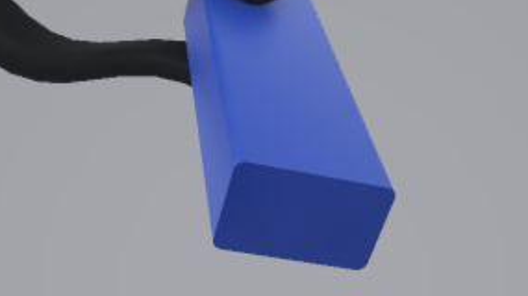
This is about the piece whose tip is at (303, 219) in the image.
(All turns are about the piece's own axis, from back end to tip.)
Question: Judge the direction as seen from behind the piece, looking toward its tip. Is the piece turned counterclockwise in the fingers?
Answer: yes
